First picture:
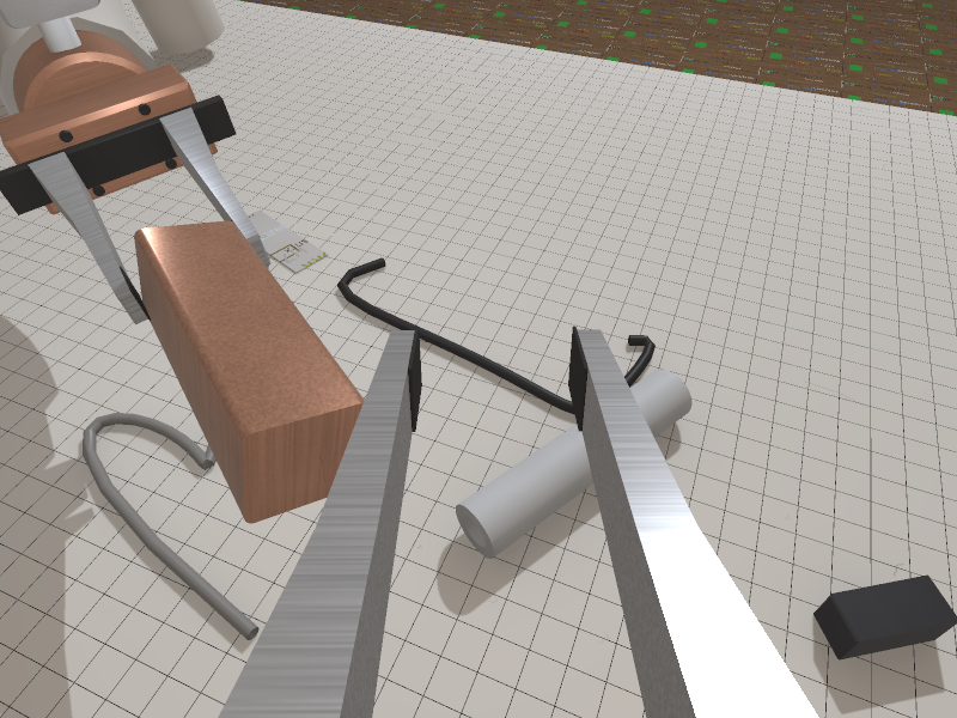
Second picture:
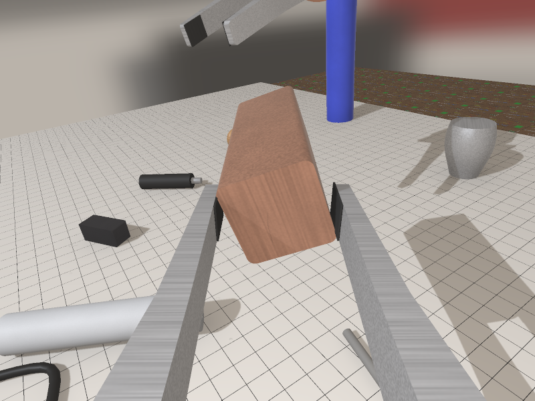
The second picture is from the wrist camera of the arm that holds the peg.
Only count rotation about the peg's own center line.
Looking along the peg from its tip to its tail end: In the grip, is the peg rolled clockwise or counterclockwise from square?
Clockwise
